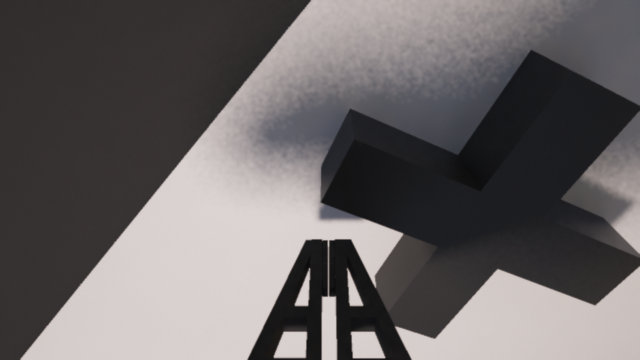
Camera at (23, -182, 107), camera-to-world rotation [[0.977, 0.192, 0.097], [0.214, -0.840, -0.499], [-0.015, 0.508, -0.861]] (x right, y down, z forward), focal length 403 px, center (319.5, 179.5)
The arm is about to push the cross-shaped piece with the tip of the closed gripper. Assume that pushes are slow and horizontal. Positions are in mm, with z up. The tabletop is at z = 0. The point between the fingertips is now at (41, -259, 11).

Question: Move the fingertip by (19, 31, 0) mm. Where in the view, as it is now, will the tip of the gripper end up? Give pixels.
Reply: (423, 170)

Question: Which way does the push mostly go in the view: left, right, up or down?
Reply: right

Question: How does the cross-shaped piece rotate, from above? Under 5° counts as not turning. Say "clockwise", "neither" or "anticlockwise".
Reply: clockwise

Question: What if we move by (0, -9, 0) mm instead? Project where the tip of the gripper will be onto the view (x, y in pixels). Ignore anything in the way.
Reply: (321, 266)

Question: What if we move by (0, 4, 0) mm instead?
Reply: (331, 233)

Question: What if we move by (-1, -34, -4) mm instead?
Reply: (305, 309)
